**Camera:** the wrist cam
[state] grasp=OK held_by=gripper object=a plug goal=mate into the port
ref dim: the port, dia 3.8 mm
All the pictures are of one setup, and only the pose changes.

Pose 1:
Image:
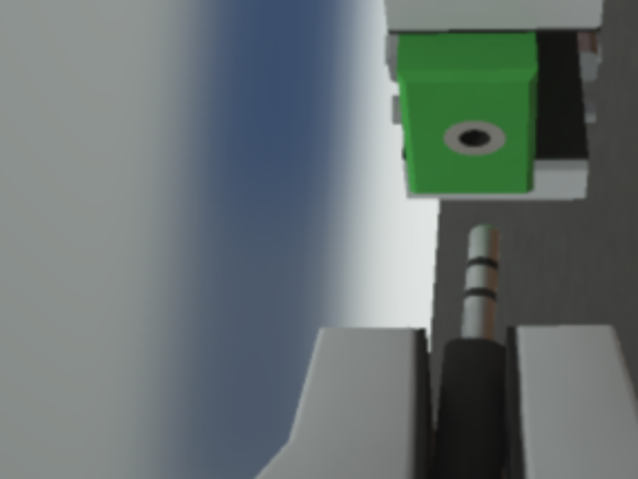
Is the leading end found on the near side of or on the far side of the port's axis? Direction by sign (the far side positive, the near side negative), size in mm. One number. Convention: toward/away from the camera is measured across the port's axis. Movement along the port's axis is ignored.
7.9
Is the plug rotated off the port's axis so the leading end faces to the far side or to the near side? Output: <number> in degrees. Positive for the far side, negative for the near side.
0
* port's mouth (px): [474, 138]

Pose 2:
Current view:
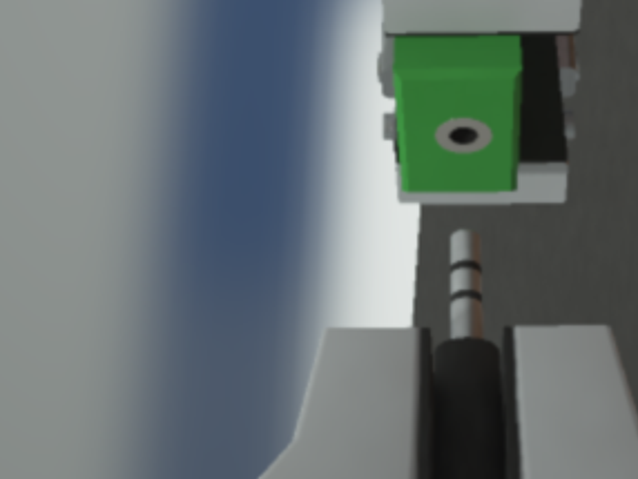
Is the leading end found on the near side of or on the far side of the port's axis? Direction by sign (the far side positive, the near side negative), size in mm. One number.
0.0
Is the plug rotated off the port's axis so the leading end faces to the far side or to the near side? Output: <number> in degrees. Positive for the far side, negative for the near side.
0
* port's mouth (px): [463, 135]

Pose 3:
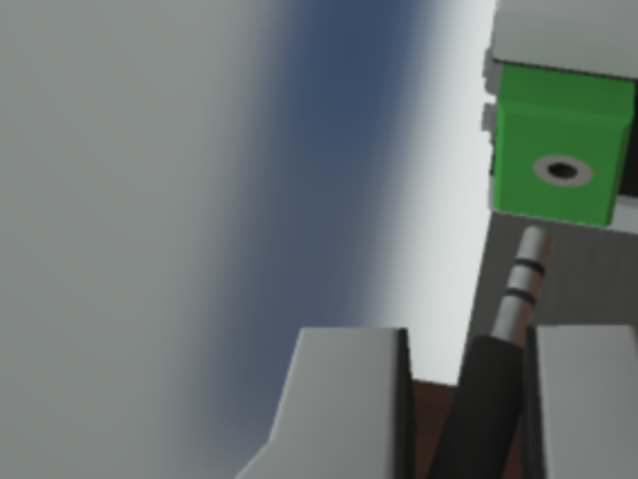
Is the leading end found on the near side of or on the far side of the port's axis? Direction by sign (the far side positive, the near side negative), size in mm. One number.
-1.4
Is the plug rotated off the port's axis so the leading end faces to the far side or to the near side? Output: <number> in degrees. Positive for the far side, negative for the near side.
-2
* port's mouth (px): [562, 170]

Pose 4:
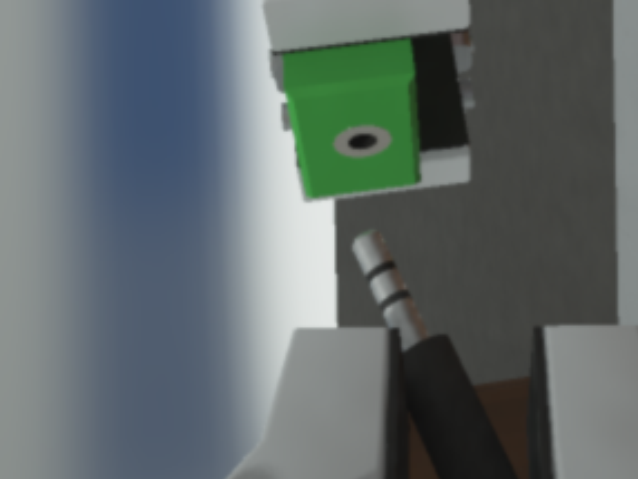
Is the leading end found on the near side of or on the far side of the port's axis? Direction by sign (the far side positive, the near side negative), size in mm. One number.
-2.9
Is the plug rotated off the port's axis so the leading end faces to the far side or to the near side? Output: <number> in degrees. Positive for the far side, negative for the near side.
-5
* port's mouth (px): [362, 141]

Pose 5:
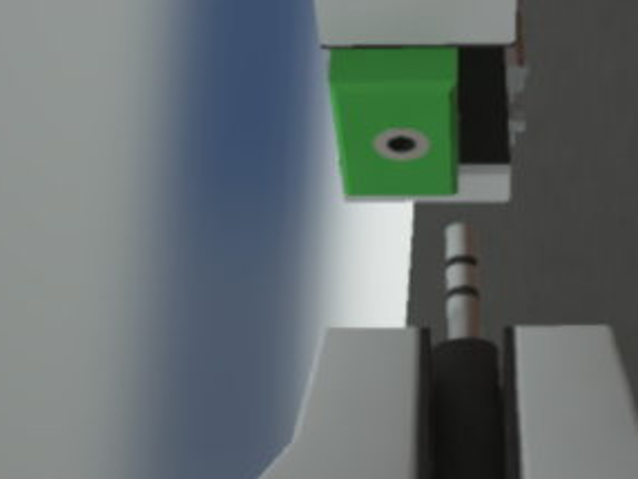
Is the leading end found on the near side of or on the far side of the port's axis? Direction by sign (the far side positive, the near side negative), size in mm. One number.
-4.0
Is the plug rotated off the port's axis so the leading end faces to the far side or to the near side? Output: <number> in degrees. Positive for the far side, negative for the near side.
-2
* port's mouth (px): [401, 144]

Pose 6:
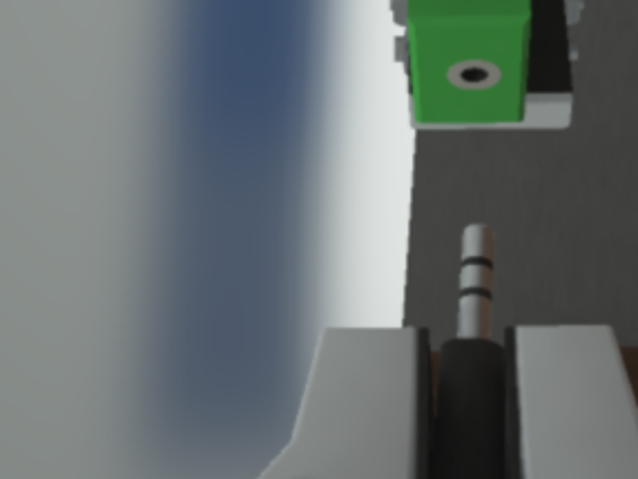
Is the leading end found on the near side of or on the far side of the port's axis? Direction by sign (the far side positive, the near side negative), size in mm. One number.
-3.4
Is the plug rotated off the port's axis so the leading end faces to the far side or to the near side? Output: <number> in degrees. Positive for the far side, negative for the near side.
2
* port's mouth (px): [474, 74]

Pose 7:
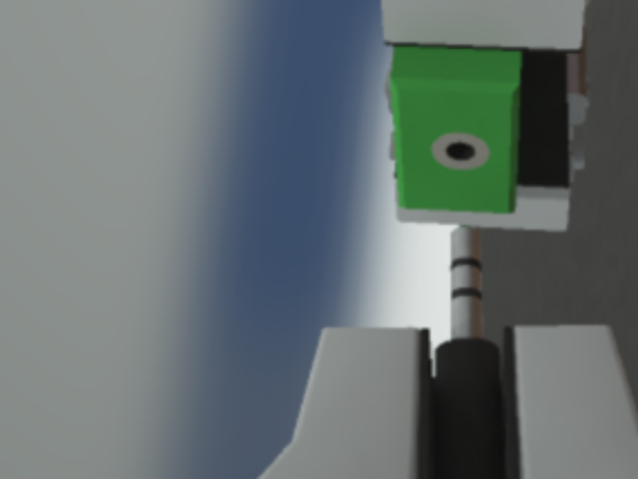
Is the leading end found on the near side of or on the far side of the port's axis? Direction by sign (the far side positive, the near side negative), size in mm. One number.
-0.2
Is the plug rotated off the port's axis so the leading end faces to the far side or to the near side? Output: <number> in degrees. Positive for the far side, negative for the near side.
-5
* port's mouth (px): [460, 151]

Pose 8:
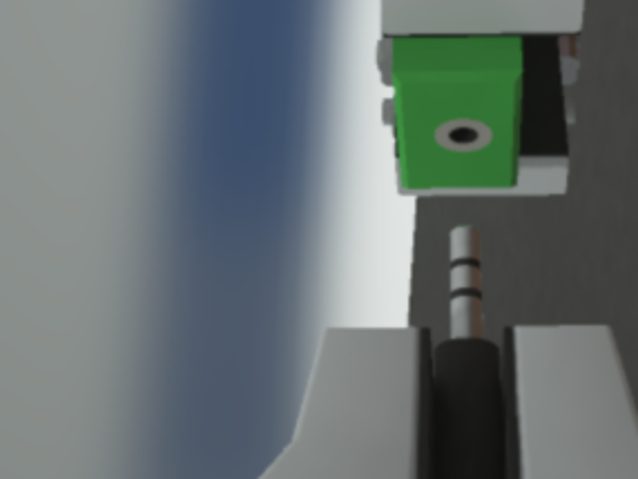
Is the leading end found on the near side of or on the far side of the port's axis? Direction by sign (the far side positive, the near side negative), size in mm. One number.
0.0
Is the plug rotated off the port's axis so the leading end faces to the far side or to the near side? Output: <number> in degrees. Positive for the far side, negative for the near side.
0
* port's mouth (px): [463, 135]
